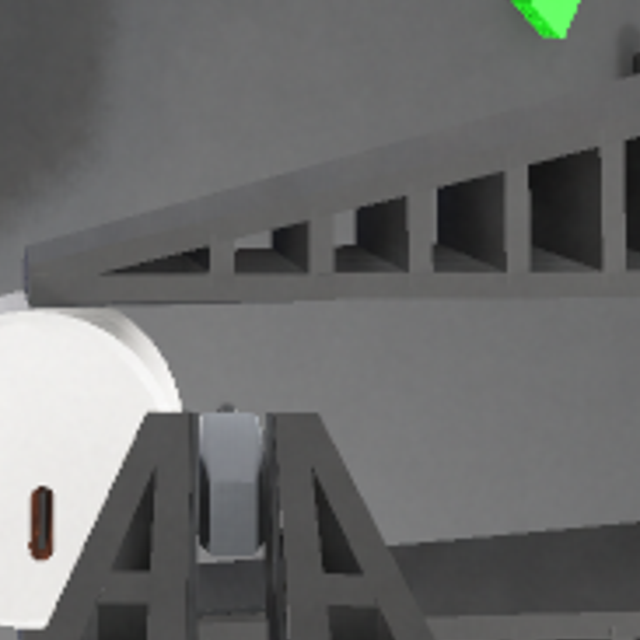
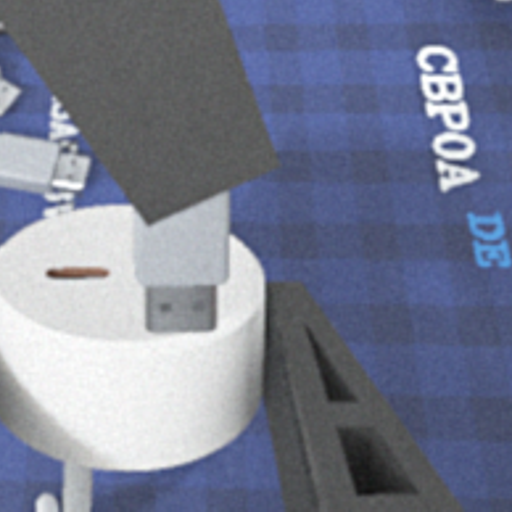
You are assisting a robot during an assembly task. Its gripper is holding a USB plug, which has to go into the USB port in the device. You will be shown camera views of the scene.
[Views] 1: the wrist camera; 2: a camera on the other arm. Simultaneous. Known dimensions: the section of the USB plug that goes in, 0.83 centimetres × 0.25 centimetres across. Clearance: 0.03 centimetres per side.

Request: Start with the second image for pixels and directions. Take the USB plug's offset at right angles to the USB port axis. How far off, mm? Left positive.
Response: -13 mm
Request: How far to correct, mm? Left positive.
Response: 13 mm
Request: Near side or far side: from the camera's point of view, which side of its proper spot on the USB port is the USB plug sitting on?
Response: Near side
